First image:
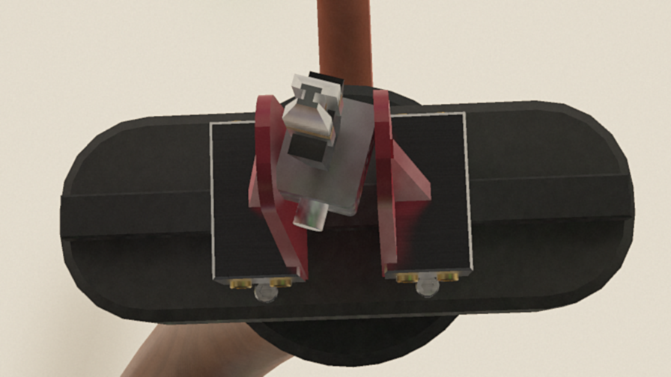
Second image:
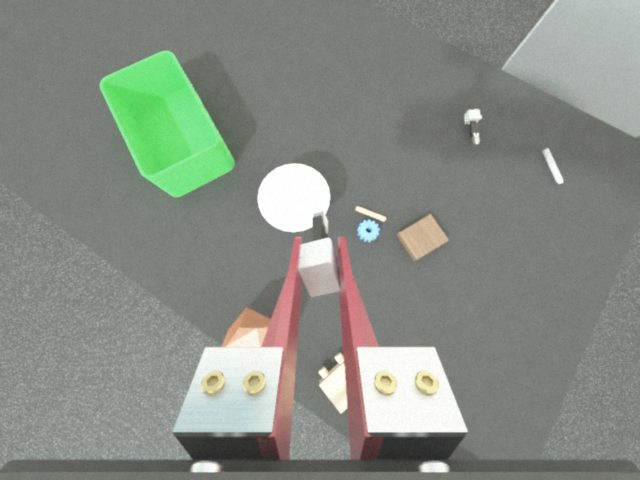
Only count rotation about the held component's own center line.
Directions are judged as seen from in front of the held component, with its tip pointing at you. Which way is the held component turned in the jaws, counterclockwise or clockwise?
clockwise
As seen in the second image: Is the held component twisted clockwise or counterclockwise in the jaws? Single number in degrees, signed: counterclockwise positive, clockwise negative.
17
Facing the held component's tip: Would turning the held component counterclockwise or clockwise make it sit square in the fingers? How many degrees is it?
17° counterclockwise
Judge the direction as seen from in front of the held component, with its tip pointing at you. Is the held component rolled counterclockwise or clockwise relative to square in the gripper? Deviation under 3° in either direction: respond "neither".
clockwise
